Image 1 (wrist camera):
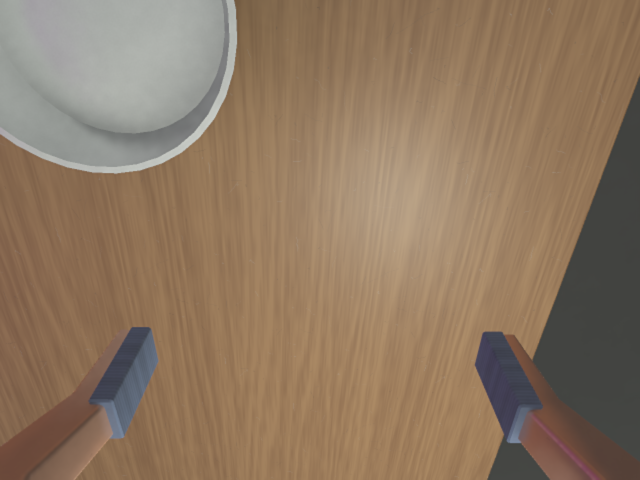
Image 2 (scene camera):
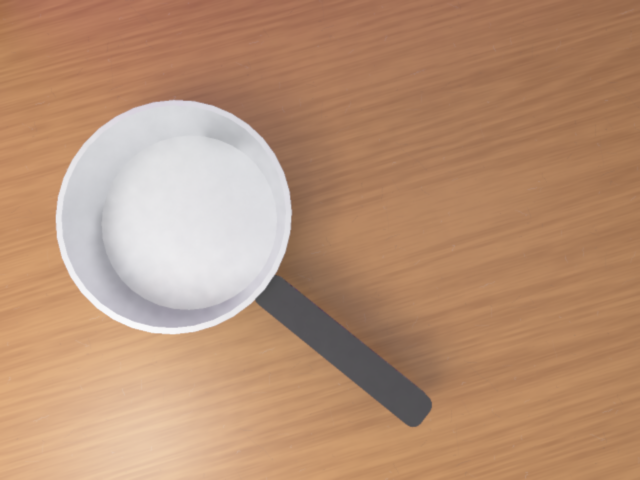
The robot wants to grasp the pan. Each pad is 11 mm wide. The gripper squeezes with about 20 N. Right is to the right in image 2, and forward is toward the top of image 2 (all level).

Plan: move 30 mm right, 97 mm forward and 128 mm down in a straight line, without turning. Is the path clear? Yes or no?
Yes
